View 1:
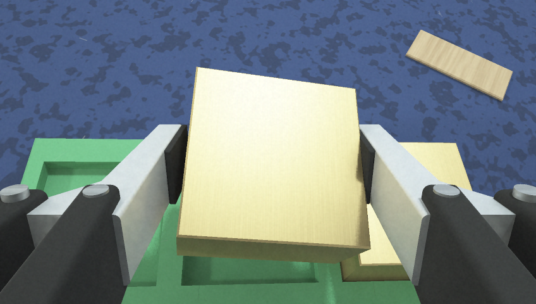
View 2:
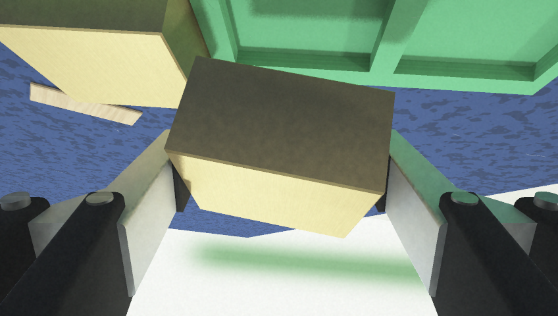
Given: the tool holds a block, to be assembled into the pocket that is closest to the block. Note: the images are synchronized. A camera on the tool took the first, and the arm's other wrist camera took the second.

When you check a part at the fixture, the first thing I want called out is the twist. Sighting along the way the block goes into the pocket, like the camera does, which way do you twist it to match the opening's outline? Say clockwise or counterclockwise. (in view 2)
counterclockwise
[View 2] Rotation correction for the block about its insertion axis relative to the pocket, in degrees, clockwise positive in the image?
-3
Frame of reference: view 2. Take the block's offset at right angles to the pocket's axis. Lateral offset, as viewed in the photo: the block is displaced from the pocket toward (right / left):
Left
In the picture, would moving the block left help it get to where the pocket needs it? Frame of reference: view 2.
No
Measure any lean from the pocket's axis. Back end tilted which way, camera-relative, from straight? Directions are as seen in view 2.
Toward the camera.
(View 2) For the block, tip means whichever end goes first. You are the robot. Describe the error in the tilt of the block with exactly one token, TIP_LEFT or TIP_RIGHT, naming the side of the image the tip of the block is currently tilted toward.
TIP_RIGHT
